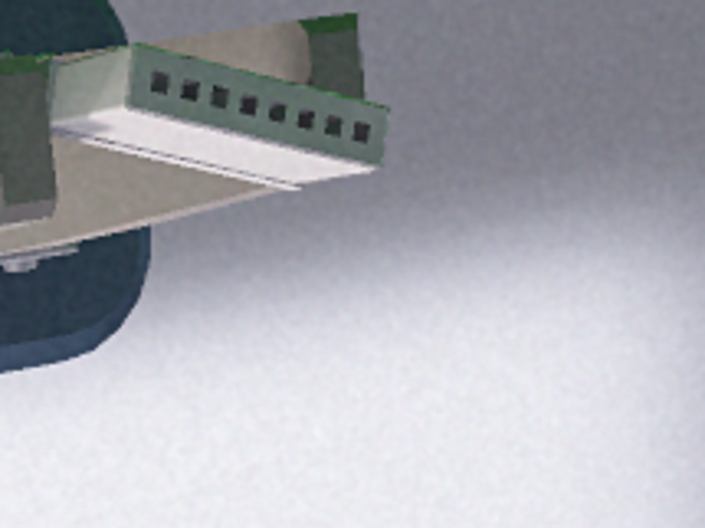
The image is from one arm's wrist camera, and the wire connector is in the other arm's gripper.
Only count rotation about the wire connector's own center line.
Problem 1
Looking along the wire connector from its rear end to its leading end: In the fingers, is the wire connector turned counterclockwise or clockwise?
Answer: counterclockwise

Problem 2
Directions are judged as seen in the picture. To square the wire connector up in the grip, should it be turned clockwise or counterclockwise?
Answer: counterclockwise

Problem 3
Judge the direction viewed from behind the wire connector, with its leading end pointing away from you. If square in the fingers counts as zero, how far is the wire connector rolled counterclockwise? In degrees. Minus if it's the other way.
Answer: 18

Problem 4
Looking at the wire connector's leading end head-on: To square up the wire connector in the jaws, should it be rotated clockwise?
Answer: no
